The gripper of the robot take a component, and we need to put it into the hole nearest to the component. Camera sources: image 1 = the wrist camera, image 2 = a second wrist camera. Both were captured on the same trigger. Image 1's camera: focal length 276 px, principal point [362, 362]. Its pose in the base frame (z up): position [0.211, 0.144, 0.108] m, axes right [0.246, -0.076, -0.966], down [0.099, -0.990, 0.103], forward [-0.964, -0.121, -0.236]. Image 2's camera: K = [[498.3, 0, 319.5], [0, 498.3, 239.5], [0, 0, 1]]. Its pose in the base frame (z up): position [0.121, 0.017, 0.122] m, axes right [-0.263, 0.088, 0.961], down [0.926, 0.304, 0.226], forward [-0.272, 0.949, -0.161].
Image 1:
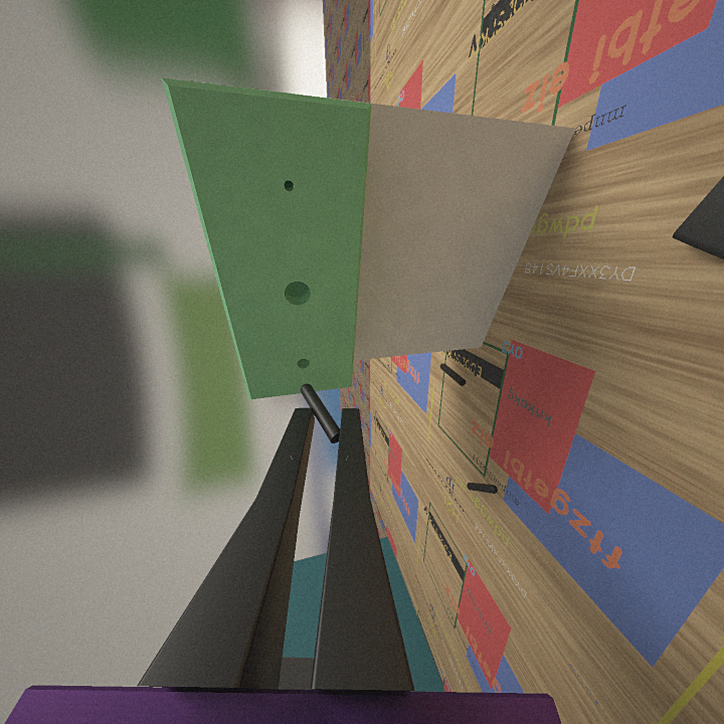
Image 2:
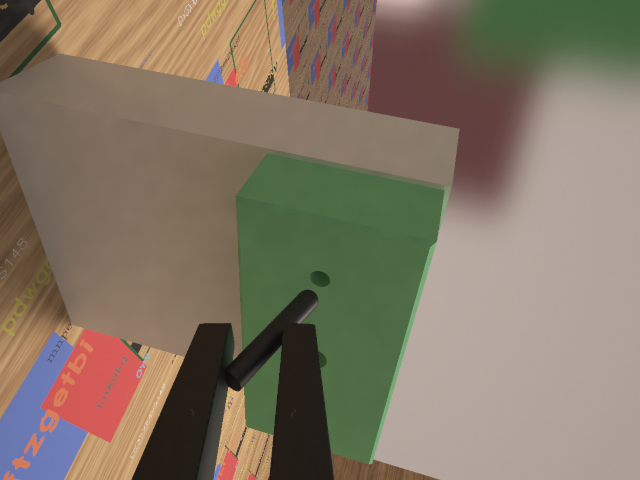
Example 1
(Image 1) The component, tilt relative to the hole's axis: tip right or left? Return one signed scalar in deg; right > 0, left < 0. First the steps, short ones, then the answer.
Tip at [304, 386]
20 mm back along its center line: [327, 422]
If it were straight, that would be at [309, 427]
The difference has a component of 17.9 px right
At about 3.0 px/mm, that's 17.9 / 3.0 = 6.0 mm
Its tail end leans asin(6.0 / 20) = 17° that way, so its tip points left
So: -17
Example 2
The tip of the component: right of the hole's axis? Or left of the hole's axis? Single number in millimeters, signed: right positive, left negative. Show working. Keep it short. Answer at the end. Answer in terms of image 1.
Tip at [304, 386], hole at [303, 363]
Gap along the axis ≈ 9.0 mm
Pushed straight in, it lands at [302, 370]
Its miss has a component of 2.1 px left
Scale that way ≈ 2.5 px/mm
Offset = 2.1 / 2.5 = 0.8 mm
So: -0.8
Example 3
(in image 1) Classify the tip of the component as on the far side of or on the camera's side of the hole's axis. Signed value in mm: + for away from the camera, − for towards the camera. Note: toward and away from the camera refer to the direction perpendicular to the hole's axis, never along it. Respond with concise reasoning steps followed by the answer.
Image 1: tip at [304, 386], hole at [303, 363]
Image 2: tip at [313, 294], hole at [320, 279]
Let g be the gap along the axis, d the offset away from image 1's camera, and s the offset to the right in image 1
s ≈ -0.9 mm
In image 1 it looks 8.7 mm out along the axis: 0.64 g + 0.77 d = 8.7
In image 2 it looks 3.6 mm out along the axis: 0.71 g - 0.68 d + 0.17 s = 3.6
Solving: g = 9.0 mm, d = 3.8 mm
So: 3.8
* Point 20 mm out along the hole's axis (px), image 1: [308, 399]
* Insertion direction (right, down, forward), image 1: [-0.25, -0.63, 0.74]
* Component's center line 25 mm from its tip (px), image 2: [239, 372]
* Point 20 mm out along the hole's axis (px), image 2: [294, 342]
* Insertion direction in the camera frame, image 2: [0.27, -0.60, 0.75]
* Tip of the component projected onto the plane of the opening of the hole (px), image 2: [324, 268]
